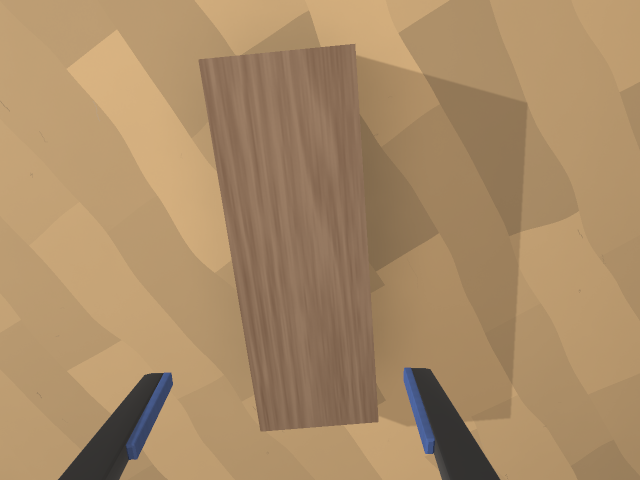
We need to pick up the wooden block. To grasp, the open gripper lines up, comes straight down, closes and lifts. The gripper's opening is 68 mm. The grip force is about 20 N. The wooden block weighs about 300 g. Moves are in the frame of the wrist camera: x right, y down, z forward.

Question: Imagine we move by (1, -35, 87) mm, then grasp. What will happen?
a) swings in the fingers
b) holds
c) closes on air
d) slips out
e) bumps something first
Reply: b

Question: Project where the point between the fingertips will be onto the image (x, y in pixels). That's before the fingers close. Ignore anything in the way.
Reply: (302, 250)

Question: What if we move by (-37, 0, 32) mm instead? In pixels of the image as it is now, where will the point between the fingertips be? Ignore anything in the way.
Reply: (192, 349)

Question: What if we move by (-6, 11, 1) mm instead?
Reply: (268, 412)

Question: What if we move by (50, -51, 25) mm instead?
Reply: (434, 209)

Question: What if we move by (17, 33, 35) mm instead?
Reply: (340, 435)
